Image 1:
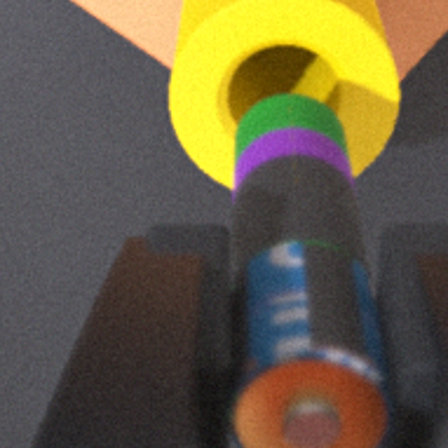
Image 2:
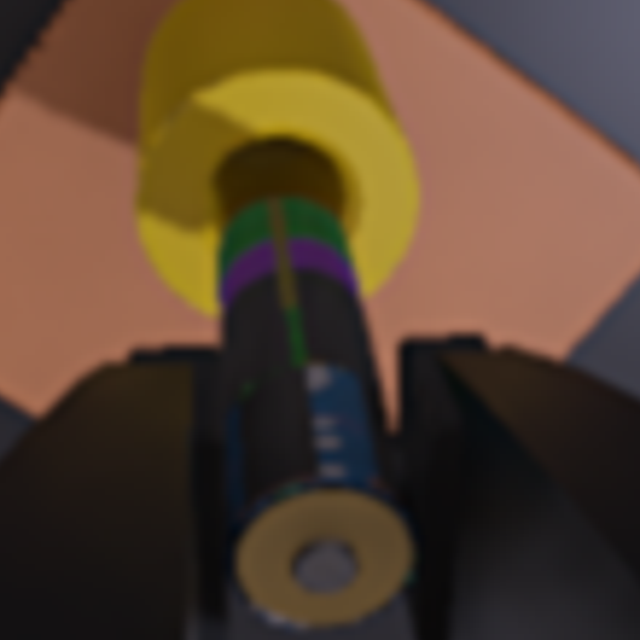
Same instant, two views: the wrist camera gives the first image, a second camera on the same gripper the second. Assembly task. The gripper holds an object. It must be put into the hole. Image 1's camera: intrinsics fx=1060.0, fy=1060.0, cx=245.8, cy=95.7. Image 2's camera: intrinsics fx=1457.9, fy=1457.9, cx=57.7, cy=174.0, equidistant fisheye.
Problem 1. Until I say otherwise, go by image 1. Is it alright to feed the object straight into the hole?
Yes. It's lined up and straight, so guide it straight in.
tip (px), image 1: [289, 142]
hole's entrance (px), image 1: [284, 101]
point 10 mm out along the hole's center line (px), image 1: [287, 135]
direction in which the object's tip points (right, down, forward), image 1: [0.00, -0.43, 0.90]
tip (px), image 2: [283, 258]
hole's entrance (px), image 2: [277, 206]
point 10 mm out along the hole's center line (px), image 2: [283, 245]
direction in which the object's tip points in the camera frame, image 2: [0.07, -0.40, 0.91]
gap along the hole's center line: 12.4 mm
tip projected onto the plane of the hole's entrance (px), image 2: [275, 208]
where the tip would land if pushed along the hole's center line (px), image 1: [286, 100]
